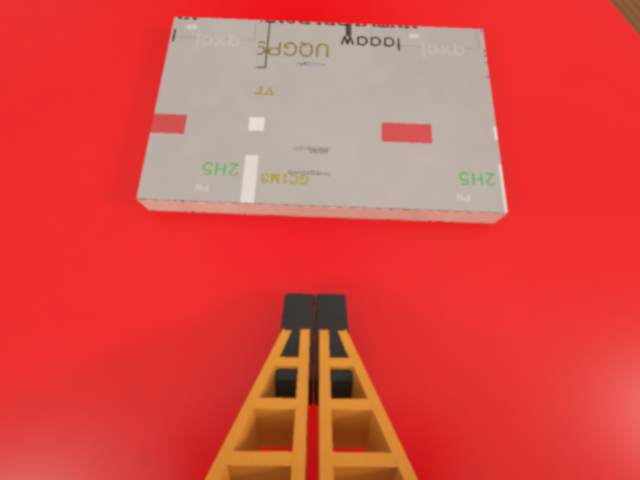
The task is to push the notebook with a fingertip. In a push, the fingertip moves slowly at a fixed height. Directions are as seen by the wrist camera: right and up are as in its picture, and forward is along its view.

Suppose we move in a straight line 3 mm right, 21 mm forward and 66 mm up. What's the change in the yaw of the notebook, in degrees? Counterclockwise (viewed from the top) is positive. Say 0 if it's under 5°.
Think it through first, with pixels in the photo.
The push goes from (315, 306) to (324, 126).
In the photo, it goes mostly up.
The center of mass is at (325, 115).
The push's line passes through the center of mass.
Pushing up, through the center of mass, slides it with almost no turn.
Answer: 0
